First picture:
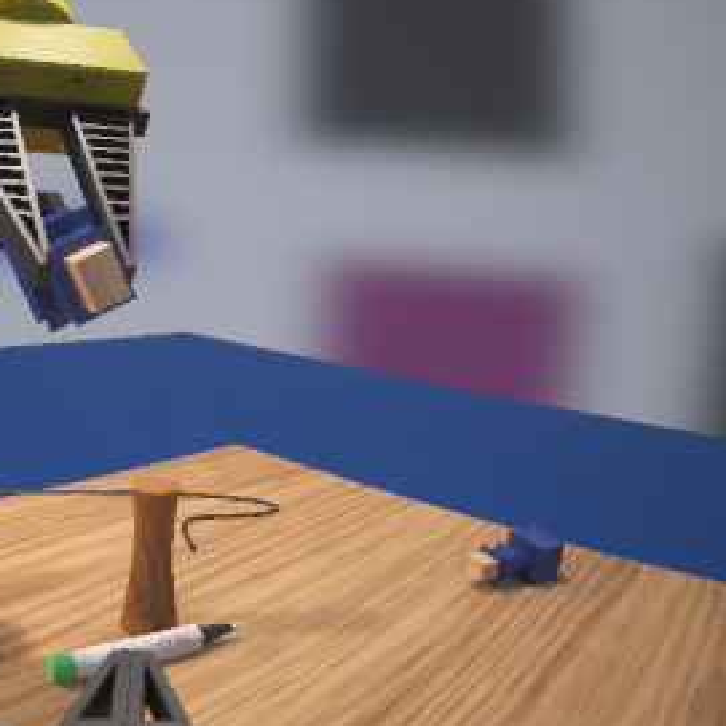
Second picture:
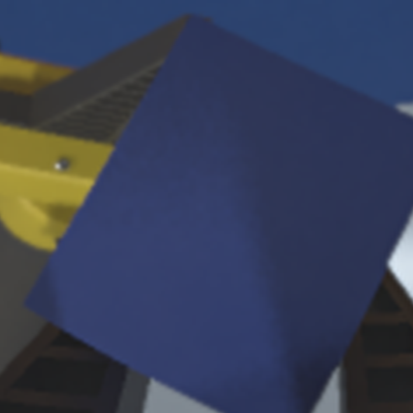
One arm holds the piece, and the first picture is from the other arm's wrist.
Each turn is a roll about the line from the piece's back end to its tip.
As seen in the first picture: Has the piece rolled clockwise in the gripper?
no
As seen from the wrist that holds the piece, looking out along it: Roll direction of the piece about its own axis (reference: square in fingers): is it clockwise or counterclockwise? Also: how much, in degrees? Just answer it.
clockwise, 27°
